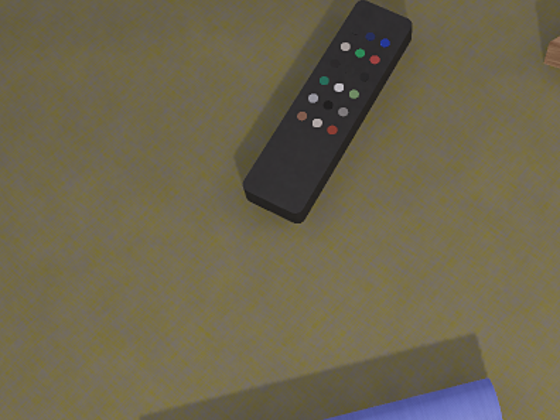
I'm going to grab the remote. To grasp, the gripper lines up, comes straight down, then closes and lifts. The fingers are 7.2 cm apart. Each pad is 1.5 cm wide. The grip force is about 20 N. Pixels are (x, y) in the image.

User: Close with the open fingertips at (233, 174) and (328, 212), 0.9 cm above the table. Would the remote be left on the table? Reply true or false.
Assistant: false
